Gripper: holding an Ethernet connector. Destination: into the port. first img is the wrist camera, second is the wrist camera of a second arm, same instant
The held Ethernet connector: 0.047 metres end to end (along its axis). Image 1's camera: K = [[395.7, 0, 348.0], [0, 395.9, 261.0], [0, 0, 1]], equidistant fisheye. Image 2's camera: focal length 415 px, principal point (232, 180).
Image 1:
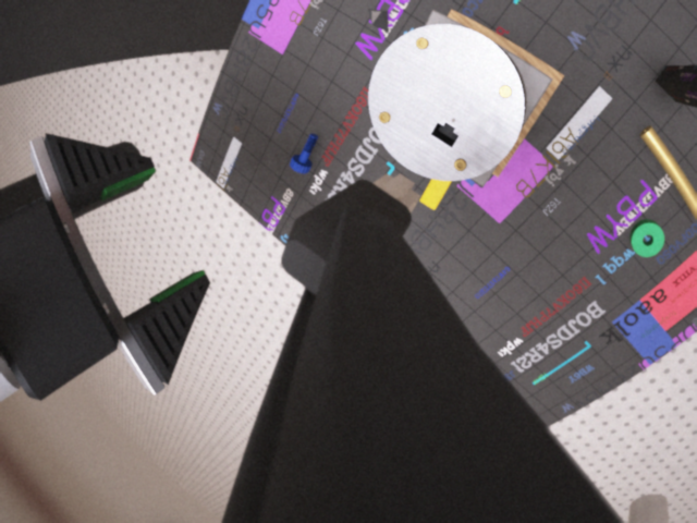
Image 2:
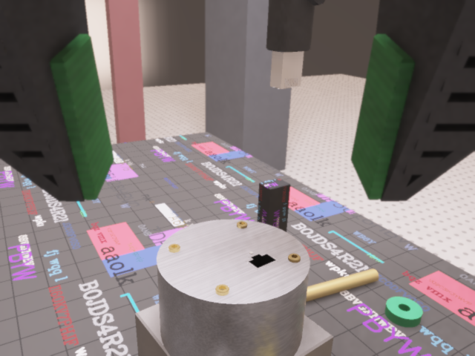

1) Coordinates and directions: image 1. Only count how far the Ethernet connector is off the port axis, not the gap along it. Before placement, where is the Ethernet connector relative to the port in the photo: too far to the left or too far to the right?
It's too far to the right.
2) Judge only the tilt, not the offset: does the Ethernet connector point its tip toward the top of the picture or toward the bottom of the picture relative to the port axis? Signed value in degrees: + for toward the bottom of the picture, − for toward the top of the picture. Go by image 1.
-1
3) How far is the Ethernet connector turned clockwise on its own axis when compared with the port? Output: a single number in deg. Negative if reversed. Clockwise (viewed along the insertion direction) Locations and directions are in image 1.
0
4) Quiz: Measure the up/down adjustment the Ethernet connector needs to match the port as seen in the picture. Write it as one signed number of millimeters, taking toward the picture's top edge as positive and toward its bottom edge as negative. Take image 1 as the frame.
+3.0 mm
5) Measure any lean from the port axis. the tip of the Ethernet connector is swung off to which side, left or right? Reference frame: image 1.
right
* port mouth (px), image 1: (444, 135)
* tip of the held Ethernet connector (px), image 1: (399, 193)
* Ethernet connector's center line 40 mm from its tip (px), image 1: (326, 253)
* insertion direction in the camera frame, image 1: [0.44, -0.44, 0.78]
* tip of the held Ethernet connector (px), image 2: (285, 86)
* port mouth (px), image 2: (262, 260)
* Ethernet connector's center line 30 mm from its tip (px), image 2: (291, 10)
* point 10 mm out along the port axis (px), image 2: (263, 243)
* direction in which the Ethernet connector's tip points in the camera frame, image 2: [-0.03, 0.91, 0.41]
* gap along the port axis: 84.4 mm
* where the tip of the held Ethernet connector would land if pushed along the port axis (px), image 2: (273, 256)
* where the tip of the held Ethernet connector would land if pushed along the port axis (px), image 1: (458, 143)
